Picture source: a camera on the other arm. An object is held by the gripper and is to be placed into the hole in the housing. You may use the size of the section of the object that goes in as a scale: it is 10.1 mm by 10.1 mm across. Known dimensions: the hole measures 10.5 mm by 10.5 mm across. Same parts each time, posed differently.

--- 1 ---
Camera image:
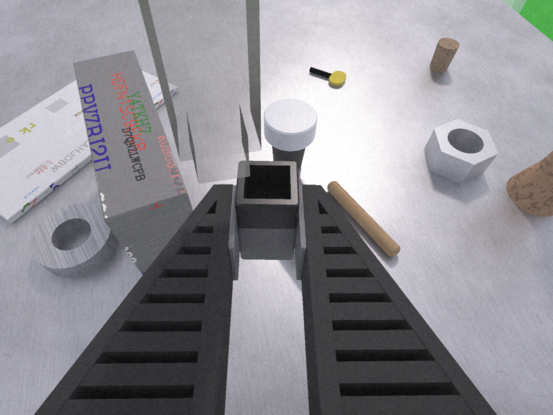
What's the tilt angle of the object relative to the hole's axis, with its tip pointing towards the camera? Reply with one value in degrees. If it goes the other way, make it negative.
0
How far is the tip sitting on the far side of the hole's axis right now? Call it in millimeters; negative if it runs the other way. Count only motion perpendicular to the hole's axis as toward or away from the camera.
-1
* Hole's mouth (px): (267, 181)
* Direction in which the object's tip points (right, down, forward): [-0.02, 0.63, 0.78]

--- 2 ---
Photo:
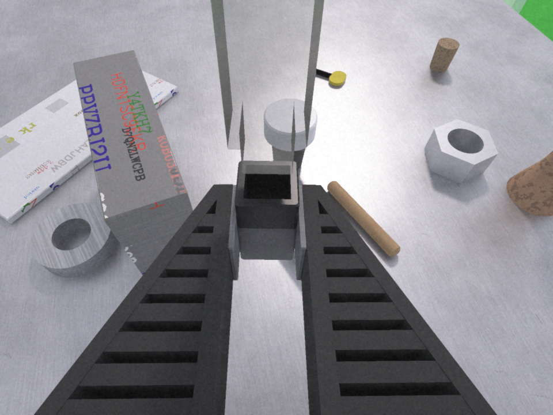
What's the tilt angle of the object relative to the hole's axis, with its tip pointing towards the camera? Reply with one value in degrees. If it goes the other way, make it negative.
0
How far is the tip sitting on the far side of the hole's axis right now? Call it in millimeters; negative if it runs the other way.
0
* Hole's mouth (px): (267, 181)
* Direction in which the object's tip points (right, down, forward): [-0.02, 0.63, 0.78]

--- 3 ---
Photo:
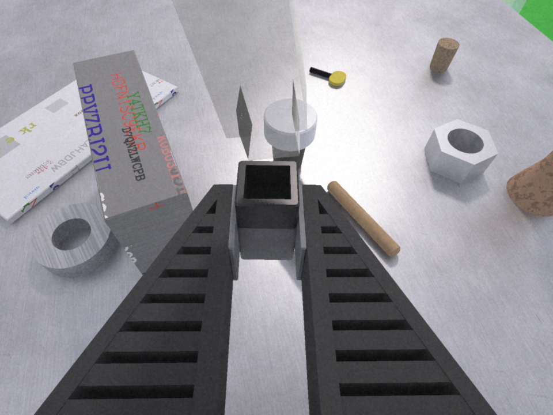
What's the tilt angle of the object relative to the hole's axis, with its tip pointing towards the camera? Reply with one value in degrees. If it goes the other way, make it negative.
-3
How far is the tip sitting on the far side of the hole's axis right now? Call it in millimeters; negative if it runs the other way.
1
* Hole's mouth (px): (267, 181)
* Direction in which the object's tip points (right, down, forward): [0.18, 0.57, 0.80]

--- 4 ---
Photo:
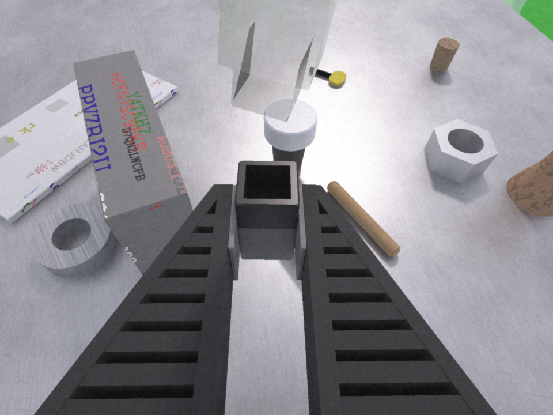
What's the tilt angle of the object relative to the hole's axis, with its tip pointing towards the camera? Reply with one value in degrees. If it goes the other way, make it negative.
1
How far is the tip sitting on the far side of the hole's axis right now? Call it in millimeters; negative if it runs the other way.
0
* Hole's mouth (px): (267, 181)
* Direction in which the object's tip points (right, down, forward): [-0.15, 0.63, 0.76]

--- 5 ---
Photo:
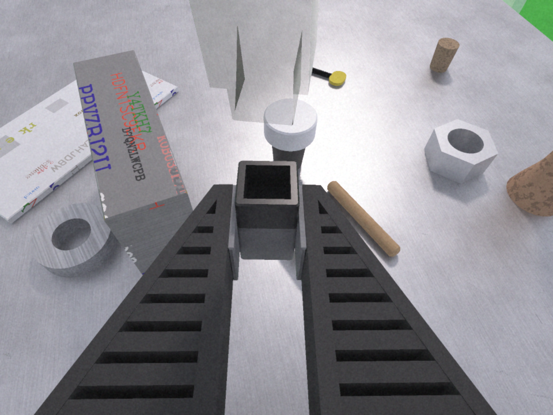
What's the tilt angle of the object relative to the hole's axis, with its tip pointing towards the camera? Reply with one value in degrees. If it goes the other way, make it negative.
-7
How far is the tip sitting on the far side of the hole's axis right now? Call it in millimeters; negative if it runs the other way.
-3
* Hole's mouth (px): (267, 181)
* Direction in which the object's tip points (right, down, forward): [0.04, 0.53, 0.85]

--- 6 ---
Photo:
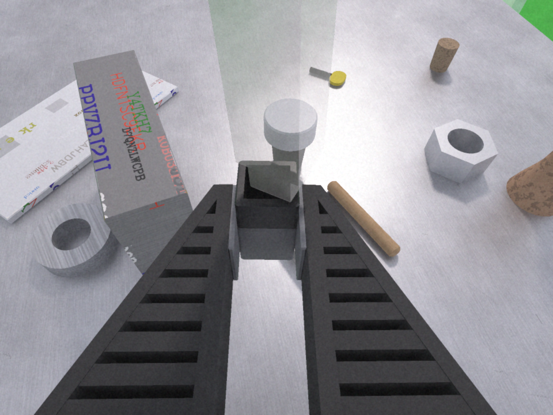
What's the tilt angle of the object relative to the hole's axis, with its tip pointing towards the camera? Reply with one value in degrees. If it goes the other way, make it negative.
0
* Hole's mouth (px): (267, 181)
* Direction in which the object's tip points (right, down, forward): [0.04, 0.63, 0.78]
